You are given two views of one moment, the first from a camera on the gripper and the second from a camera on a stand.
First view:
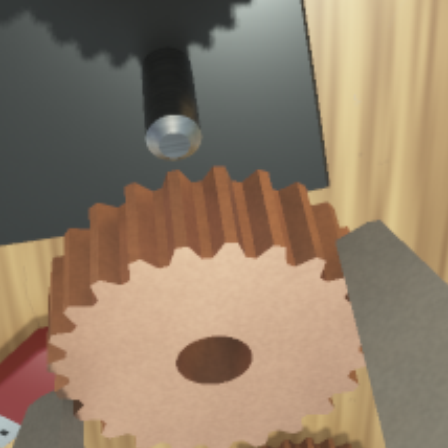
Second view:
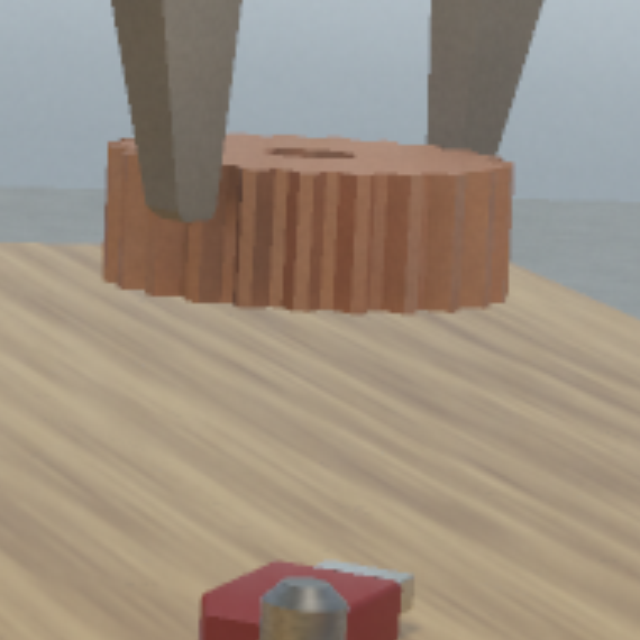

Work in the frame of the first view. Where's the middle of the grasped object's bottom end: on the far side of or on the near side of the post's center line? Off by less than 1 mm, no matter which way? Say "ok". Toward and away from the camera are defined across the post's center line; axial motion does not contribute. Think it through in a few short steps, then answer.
The first view: leading end at [204, 284], post at [174, 145]
The second view: leading end at [303, 287], post at [306, 582]
Let g be the gap along the axis, d the offset away from the first view's camera, and s the offset to the right in the first view
s ≈ 2.0 mm
In the first view it looks 19.5 mm out along the axis: 0.58 g + 0.81 d - 0.01 s = 19.5
In the second view it looks 30.4 mm out along the axis: 0.98 g + 0.2 d - 0.09 s = 30.4
Solving: g = 30.8 mm, d = 2.1 mm
=> far side
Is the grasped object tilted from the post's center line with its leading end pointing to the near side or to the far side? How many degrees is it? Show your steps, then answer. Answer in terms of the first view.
If it were straight, the grasped object would be seen about 43° from end-on
It's seen about 46° from end-on
Its tail end leans 46 - 43 = 3° to the far side, so its leading end points to the near side
=> 3 degrees to the near side
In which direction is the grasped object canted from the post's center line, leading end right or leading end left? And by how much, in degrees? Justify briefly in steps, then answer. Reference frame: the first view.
Leading end at [204, 284]
10 mm back along its center line: [211, 338]
If it were straight, that would be at [210, 335]
The difference has a component of 0.6 px right
At about 7.81 px/mm, that's 0.6 / 7.81 = 0.1 mm
Its tail end leans asin(0.1 / 10) = 1° that way, so its leading end points left
=> 1 degree left
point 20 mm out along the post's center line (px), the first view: [182, 225]
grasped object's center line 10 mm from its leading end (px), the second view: [308, 191]
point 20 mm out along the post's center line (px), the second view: [320, 394]
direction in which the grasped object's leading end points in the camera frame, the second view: [-0.04, 1.00, 0.07]
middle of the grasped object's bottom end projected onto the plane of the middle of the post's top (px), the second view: [281, 578]
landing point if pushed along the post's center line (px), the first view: [188, 153]
